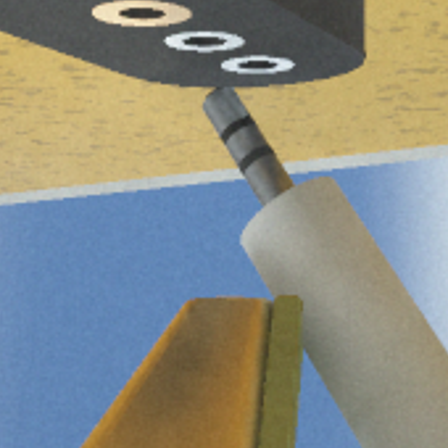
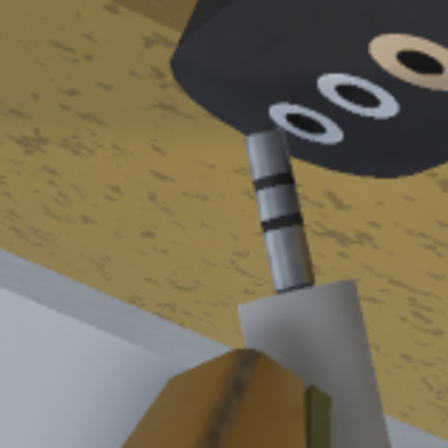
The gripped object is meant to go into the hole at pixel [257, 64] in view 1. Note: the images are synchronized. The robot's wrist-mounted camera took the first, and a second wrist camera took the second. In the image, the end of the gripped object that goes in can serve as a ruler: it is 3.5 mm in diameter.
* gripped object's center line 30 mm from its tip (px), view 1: (384, 365)
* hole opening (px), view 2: (305, 123)
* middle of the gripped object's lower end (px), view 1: (215, 94)
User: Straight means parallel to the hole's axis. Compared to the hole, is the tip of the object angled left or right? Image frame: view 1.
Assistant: Left.
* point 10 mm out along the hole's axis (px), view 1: (256, 169)
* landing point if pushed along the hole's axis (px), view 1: (216, 66)
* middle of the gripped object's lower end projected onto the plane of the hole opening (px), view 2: (274, 101)
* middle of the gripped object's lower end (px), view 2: (263, 129)
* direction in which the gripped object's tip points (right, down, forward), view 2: [-0.22, -0.94, 0.24]
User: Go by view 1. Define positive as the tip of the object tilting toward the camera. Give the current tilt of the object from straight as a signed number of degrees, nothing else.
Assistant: -19
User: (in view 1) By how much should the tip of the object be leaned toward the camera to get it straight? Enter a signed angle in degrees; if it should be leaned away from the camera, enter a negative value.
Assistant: 19°
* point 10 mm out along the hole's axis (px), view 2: (265, 226)
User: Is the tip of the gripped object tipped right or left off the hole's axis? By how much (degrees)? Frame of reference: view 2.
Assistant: left, 33 degrees
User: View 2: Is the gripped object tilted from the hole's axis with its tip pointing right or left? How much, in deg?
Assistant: left, 33 degrees
